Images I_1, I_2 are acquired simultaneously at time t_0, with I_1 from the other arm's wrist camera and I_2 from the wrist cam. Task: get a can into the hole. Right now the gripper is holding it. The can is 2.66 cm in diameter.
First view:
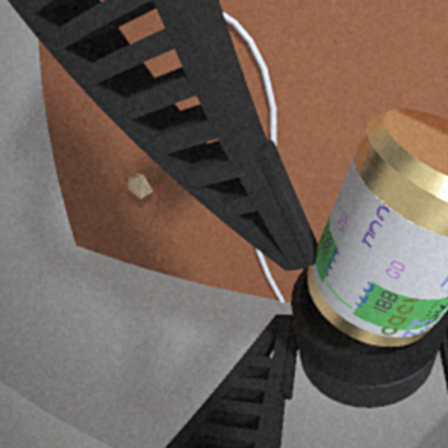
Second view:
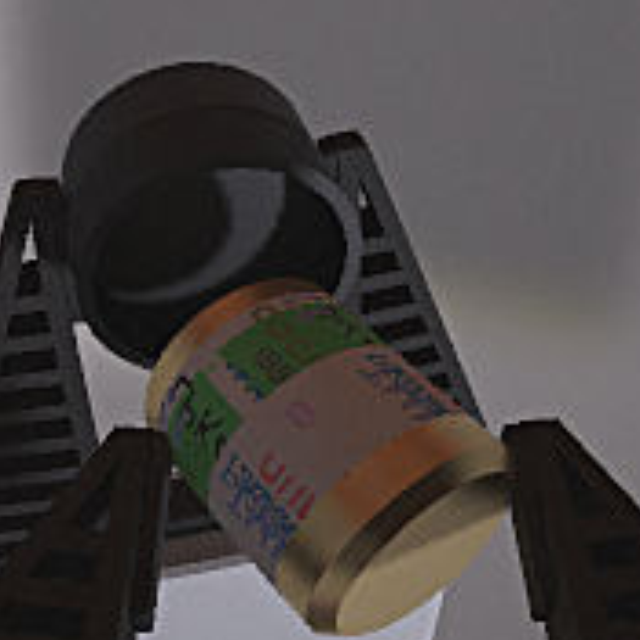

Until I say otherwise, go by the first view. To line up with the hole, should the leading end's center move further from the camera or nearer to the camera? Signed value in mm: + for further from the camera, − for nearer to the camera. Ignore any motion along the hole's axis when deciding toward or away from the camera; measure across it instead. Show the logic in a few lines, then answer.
The first view: leading end at (371, 294), hole at (371, 295)
The second view: leading end at (235, 359), hole at (222, 276)
Let g be the gap along the axis, d the offset away from the first view's camera, and s the offset to the right in the first view
s ≈ 0.0 mm
In the first view it looks 0.2 mm out along the axis: 0.65 g + 0.76 d = 0.2
In the second view it looks 10.0 mm out along the axis: 0.68 g - 0.7 d + 0.21 s = 10.0
Solving: g = 8.0 mm, d = -6.5 mm
Answer: 6.5

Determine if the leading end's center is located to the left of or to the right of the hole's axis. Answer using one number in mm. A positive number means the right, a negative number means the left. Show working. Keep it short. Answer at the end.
Leading end at (371, 294), hole at (371, 295)
Gap along the axis ≈ 7.9 mm
Pushed straight in, it lands at (369, 318)
Its miss has a component of 0.2 px to the left
Scale that way ≈ 4.68 px/mm
Offset = 0.2 / 4.68 = 0.0 mm
Answer: 0.0

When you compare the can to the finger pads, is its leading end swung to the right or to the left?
Left

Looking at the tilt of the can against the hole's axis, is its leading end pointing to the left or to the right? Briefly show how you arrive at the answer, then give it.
Leading end at (371, 294)
30 mm back along its center line: (441, 169)
If it were straight, that would be at (377, 160)
The difference has a component of 64.8 px to the right
At about 6.58 px/mm, that's 64.8 / 6.58 = 9.8 mm
Its rear end leans asin(9.8 / 30) = 19° that way, so its leading end points to the left
Answer: Left
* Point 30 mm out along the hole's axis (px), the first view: (377, 181)
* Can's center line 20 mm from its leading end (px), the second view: (339, 469)
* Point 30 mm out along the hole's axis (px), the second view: (293, 468)
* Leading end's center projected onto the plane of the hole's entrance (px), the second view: (220, 315)
